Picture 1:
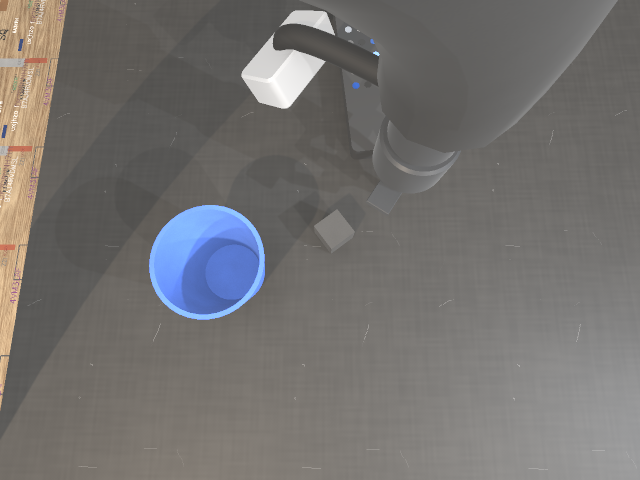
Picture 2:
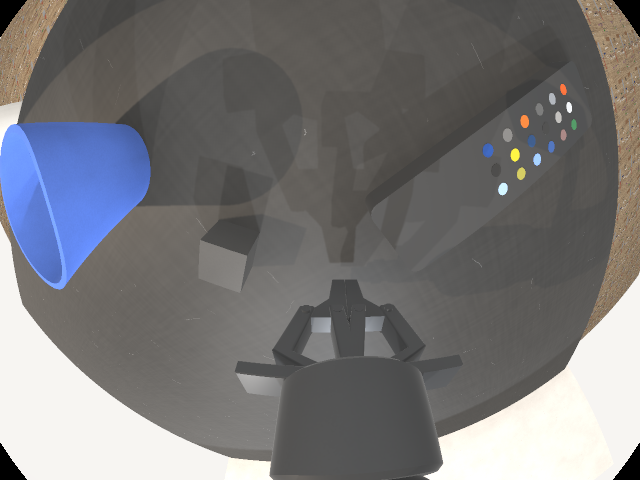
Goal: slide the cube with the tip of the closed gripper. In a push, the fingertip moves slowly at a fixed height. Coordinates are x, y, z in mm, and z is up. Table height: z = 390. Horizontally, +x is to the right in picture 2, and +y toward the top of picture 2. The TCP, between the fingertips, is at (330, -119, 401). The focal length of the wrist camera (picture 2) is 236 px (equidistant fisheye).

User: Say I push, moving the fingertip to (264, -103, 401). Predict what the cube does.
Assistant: It slides, and turns clockwise by about 35° (seen from above).

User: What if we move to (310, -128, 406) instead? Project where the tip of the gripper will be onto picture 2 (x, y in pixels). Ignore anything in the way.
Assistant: (310, 303)
